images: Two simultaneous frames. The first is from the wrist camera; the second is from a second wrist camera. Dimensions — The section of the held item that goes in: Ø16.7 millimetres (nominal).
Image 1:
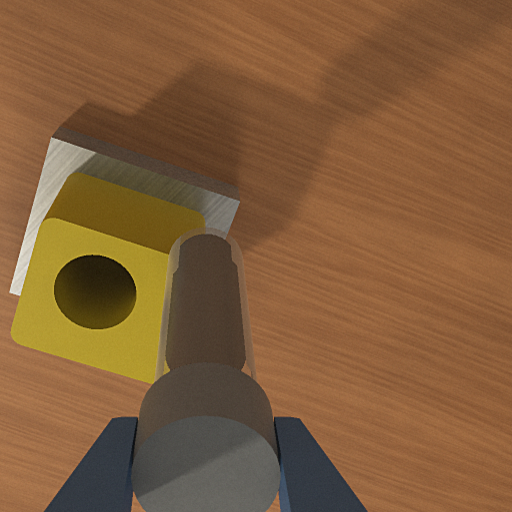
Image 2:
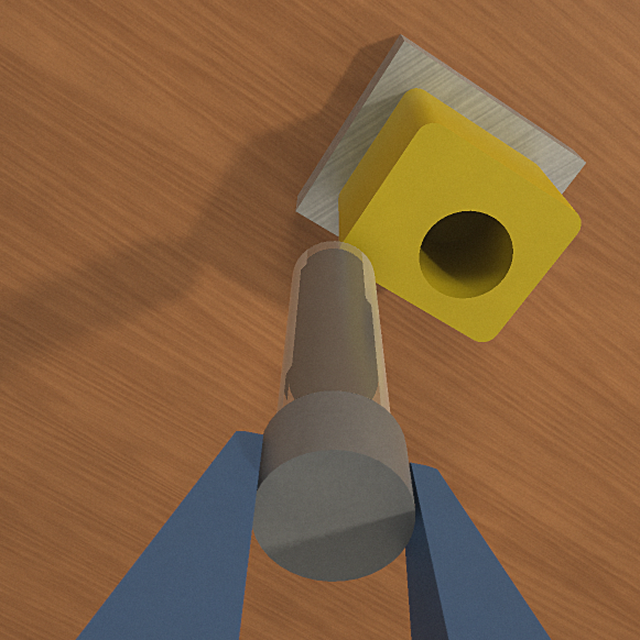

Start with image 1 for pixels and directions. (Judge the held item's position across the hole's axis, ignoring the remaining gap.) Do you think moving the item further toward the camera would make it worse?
Yes
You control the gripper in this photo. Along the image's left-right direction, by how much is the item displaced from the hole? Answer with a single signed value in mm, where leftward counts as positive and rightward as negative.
-23.6 mm
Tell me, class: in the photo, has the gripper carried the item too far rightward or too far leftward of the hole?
It has carried it too far rightward.
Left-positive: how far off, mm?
-23.6 mm
